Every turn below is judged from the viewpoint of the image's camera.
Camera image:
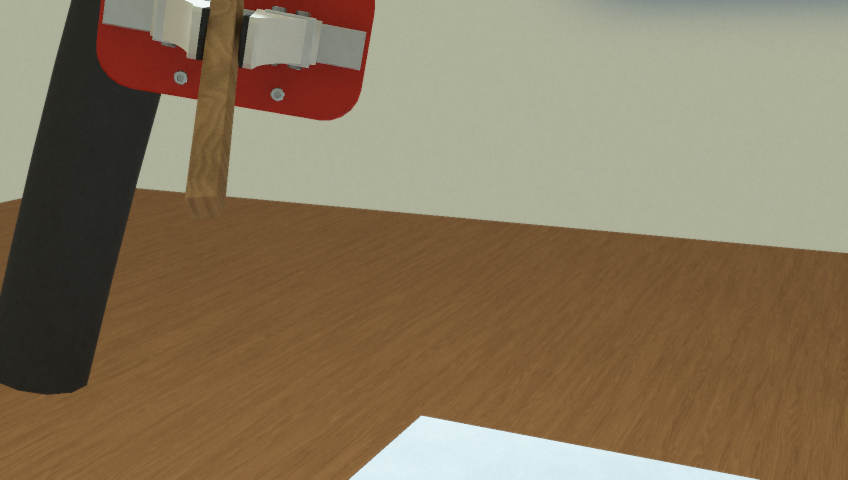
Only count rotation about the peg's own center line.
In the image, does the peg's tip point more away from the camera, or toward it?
Toward

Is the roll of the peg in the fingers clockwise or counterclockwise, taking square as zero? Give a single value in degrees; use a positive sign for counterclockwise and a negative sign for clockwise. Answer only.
16
